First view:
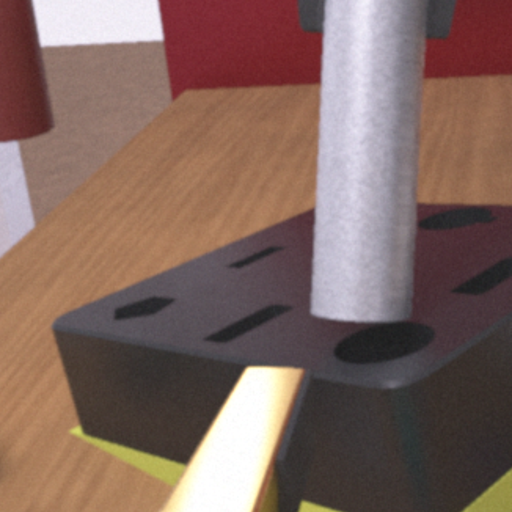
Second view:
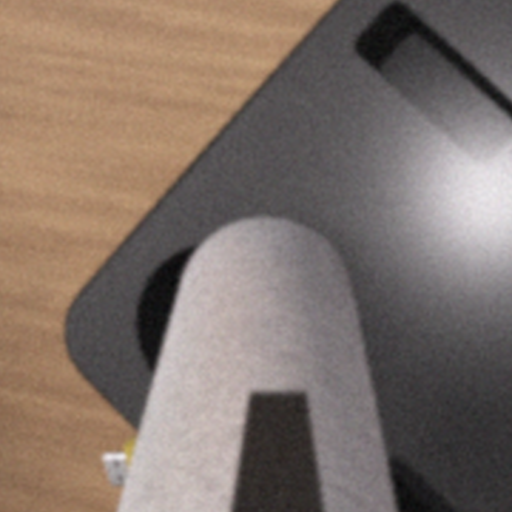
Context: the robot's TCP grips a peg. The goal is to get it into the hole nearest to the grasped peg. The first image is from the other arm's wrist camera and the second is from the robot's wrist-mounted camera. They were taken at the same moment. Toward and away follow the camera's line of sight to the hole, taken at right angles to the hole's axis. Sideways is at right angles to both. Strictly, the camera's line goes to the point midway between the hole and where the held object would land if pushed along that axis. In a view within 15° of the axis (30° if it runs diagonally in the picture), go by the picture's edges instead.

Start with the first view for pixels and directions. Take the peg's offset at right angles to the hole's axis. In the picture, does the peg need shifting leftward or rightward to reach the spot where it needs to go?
It needs shifting rightward.

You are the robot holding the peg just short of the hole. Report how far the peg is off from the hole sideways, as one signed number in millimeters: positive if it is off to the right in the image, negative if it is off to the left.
-4.2 mm

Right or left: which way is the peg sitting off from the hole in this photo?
left

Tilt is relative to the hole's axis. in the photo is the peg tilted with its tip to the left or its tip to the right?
left

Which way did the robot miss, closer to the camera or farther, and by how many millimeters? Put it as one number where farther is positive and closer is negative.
+9.6 mm

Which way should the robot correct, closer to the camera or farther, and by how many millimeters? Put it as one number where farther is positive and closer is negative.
-9.6 mm

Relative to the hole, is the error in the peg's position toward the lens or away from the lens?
Away from the lens

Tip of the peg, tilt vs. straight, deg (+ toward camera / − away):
11°

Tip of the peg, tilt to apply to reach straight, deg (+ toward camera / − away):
-11°
